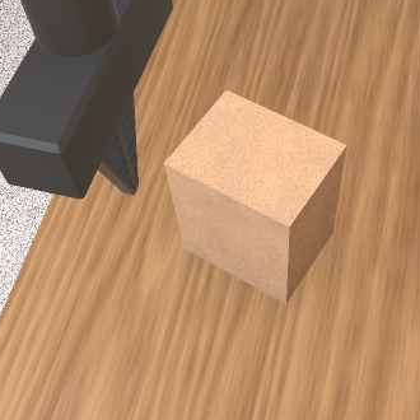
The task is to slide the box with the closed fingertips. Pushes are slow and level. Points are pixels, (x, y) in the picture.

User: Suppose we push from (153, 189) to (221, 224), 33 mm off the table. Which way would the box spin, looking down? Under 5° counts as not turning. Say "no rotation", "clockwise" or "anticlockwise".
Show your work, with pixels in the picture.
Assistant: In the picture, it goes mostly right.
The center of mass is at (257, 201). Projected to the push's height, it's at (258, 215).
The push's line passes below the center of mass.
Pushing right, below the center of mass, turns it counterclockwise.
Answer: anticlockwise
